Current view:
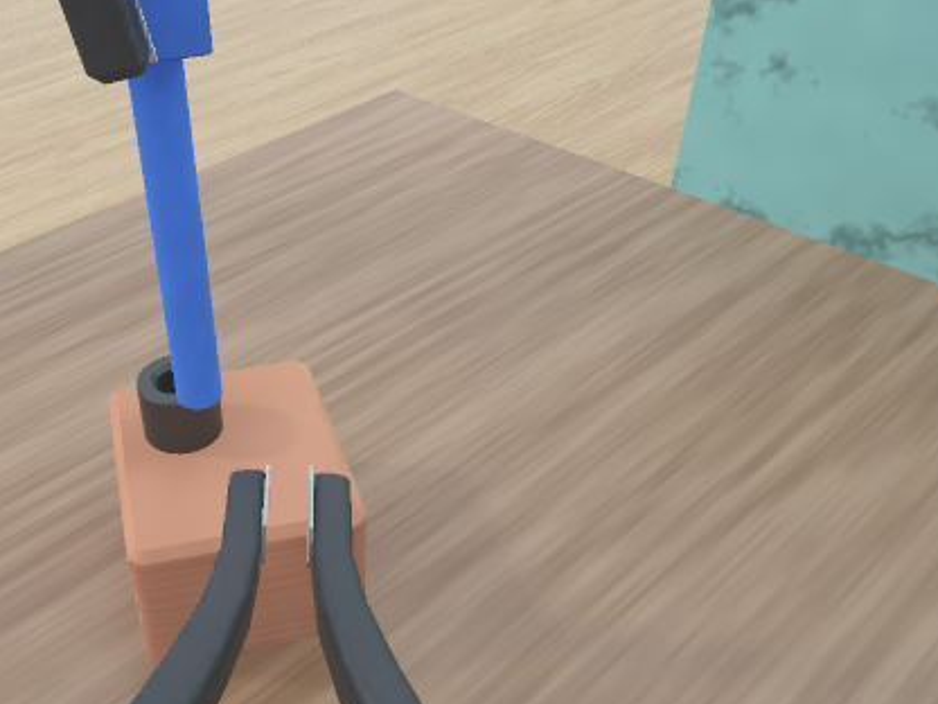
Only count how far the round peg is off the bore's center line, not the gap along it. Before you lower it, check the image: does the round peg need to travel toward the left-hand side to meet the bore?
Yes
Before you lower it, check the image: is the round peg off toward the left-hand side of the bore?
No
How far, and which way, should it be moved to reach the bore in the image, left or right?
4.0 mm left
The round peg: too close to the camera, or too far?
Too close
